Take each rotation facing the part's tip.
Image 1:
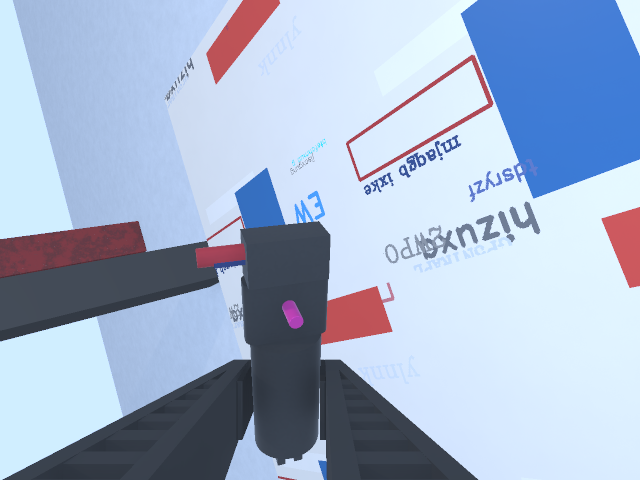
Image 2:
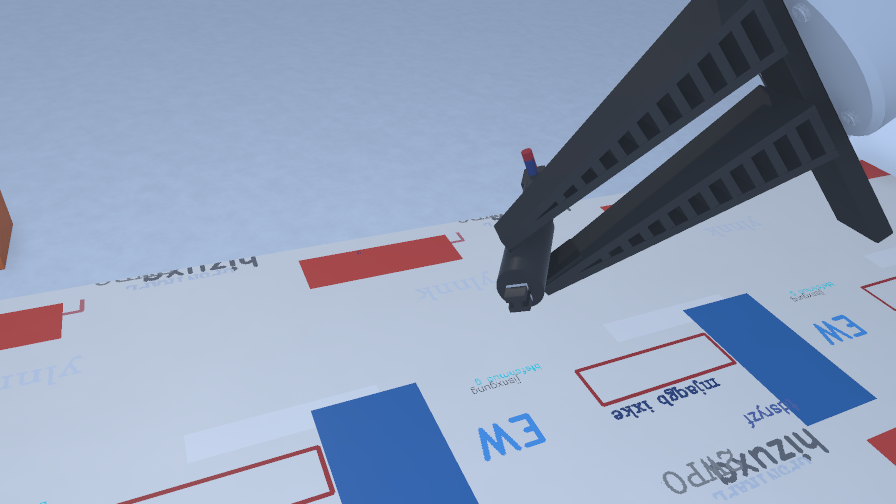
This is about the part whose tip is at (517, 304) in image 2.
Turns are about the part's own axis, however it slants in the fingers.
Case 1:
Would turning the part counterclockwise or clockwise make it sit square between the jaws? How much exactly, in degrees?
counterclockwise, 18.1 degrees
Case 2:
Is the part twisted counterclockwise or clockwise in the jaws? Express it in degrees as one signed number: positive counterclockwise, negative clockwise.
-18.1
